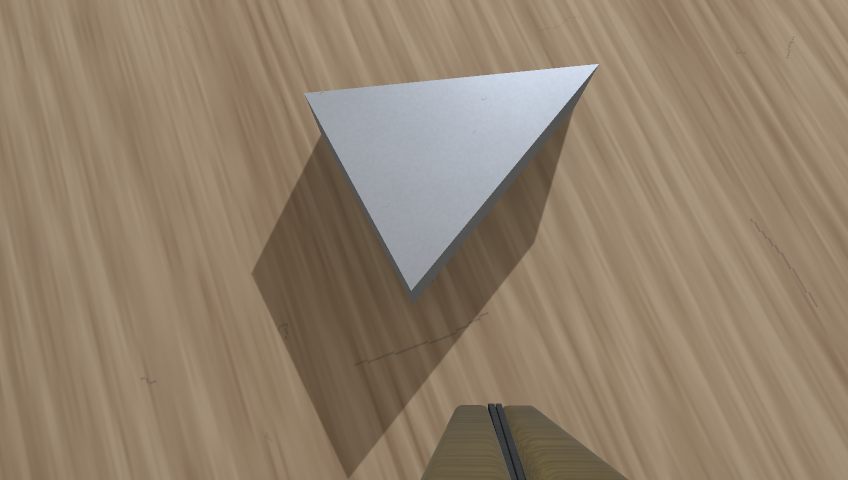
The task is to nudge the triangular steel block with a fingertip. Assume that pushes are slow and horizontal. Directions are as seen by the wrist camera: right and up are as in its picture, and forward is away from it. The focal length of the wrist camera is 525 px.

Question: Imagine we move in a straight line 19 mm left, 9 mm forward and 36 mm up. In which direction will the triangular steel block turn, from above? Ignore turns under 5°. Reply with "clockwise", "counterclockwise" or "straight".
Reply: clockwise

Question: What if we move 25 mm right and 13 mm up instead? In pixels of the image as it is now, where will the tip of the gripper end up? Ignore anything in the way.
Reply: [619, 355]

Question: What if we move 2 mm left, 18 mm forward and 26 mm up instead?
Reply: [477, 280]
